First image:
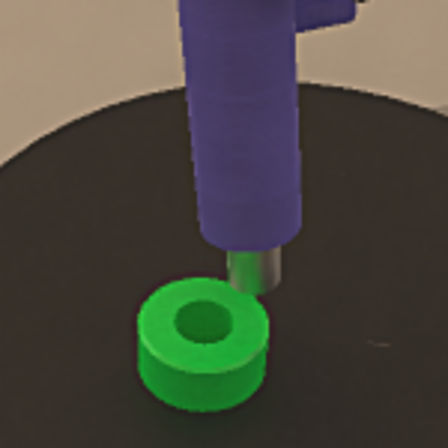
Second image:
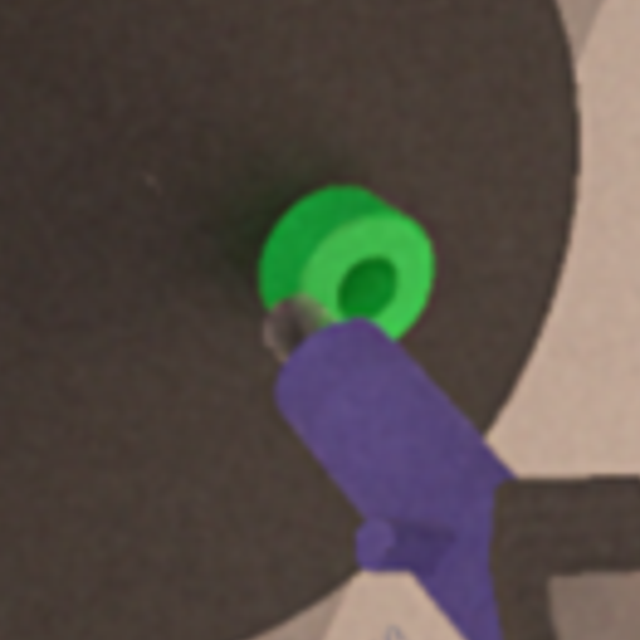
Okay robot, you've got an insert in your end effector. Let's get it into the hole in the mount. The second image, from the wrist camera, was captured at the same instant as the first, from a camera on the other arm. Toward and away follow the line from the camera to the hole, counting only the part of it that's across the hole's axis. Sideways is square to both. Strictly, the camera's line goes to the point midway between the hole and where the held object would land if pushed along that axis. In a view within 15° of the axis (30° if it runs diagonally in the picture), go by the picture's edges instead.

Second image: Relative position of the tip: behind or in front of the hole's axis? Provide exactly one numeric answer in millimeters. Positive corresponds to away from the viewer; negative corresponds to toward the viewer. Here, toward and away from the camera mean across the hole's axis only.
-5.5

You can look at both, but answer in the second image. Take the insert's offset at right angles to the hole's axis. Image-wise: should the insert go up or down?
Up

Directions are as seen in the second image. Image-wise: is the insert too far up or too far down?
Too far down

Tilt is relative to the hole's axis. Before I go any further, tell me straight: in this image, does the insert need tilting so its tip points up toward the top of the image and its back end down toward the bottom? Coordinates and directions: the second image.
No

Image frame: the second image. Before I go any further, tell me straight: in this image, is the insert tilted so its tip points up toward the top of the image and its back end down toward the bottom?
Yes

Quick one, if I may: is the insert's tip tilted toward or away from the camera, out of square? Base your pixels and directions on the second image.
Toward

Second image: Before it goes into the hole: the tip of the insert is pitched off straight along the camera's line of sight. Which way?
Toward the lens
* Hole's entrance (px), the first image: [203, 321]
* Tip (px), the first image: [254, 280]
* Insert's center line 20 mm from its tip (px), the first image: [244, 122]
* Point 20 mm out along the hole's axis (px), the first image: [210, 181]
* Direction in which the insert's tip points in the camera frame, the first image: [0.03, 0.72, 0.69]
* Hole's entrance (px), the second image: [368, 289]
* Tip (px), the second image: [290, 319]
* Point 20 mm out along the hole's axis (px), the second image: [500, 387]
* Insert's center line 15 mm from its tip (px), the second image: [378, 424]
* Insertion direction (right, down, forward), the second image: [-0.49, -0.25, 0.83]
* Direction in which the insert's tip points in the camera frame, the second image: [-0.47, -0.42, 0.78]
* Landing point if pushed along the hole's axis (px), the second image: [286, 316]
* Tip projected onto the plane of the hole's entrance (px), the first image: [254, 284]

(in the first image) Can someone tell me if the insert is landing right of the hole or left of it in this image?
It's landing right of it.

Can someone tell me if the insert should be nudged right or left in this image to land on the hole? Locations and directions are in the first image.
It should be nudged left.

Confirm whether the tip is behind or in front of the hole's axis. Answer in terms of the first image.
Behind
